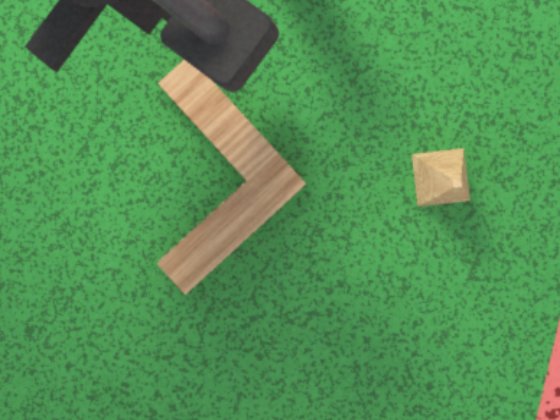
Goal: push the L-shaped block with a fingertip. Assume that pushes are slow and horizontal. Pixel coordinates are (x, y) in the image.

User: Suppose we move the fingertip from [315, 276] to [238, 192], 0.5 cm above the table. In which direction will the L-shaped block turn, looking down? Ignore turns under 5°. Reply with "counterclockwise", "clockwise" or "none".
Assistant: none
